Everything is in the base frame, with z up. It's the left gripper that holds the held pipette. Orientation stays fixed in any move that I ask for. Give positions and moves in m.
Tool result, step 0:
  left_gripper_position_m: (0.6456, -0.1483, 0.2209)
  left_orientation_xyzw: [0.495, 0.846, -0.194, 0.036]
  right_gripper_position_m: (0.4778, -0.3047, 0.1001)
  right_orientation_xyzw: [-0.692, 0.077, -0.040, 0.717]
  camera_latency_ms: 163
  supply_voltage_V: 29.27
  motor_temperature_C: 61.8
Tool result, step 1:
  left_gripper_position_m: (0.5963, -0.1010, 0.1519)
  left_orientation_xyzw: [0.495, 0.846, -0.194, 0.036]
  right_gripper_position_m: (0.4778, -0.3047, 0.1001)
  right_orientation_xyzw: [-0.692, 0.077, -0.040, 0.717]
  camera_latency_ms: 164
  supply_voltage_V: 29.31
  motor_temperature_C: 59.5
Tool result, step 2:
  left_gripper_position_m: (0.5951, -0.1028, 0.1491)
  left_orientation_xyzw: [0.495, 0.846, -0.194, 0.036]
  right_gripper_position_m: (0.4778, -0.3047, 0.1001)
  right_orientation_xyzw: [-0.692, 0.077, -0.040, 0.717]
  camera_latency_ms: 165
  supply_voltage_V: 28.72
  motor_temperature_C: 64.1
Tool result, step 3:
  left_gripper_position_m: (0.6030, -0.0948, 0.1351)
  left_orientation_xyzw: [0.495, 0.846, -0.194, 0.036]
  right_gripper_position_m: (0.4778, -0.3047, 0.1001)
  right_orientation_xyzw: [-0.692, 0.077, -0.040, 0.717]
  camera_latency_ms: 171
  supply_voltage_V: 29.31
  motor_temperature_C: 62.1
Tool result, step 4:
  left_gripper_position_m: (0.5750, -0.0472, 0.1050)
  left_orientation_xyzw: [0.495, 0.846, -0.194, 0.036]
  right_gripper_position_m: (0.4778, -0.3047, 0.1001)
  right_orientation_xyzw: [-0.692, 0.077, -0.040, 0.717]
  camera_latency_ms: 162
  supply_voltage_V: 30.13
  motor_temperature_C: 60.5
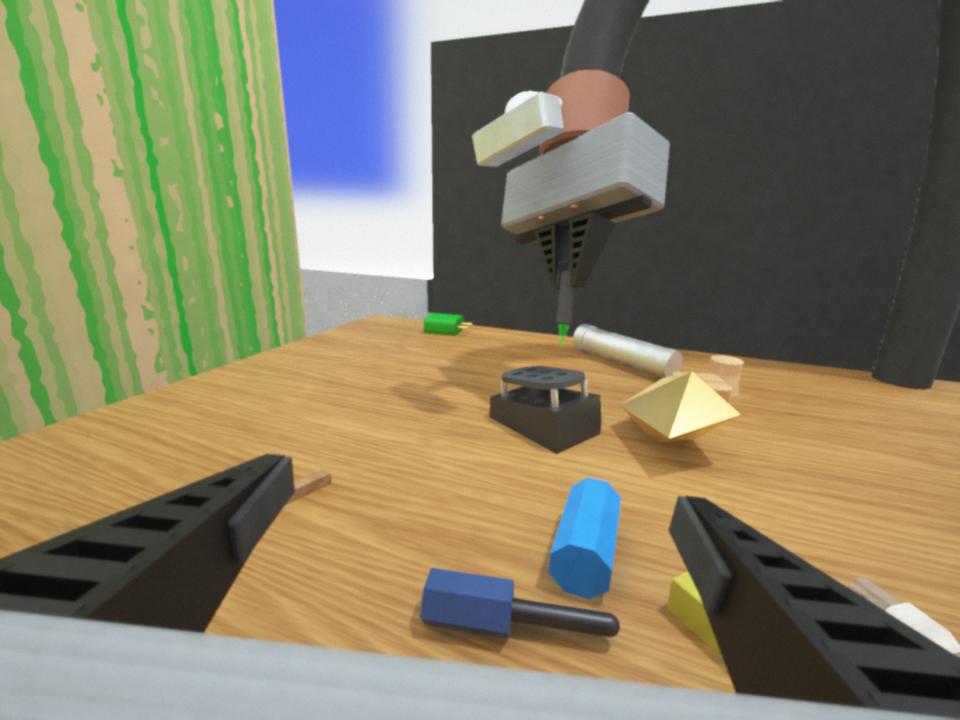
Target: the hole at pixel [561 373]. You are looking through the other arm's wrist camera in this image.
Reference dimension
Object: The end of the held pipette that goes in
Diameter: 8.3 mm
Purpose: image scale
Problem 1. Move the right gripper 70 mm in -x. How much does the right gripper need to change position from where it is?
(-0.0700, 0.0000, 0.0000)
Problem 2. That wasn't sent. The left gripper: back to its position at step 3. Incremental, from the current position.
(0.0280, -0.0476, 0.0301)
